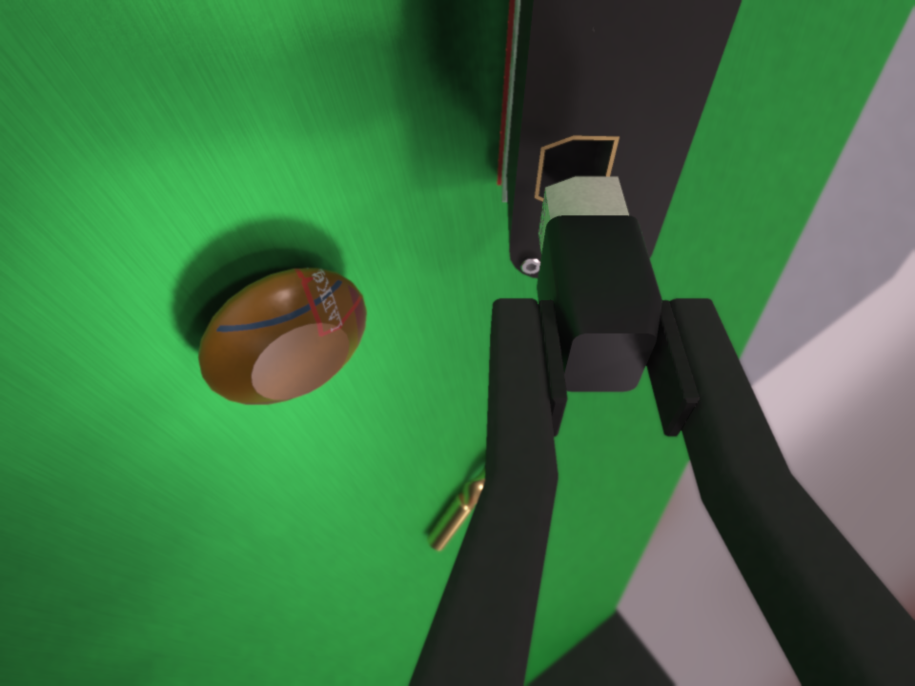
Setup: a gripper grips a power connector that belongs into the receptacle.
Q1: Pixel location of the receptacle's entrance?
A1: [573, 174]
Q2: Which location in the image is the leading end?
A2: [575, 210]
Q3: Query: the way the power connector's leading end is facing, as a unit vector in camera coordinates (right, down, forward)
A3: [0.00, -0.77, 0.64]
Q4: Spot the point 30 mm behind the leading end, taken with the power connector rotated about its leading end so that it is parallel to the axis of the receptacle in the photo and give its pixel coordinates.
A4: [593, 330]
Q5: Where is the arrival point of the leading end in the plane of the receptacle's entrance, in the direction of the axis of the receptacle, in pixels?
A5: [569, 174]
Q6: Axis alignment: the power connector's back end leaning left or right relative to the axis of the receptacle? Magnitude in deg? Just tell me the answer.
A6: right, 2°
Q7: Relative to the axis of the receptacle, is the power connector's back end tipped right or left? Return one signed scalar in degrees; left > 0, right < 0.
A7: -2
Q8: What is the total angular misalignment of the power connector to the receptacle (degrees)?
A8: 2°
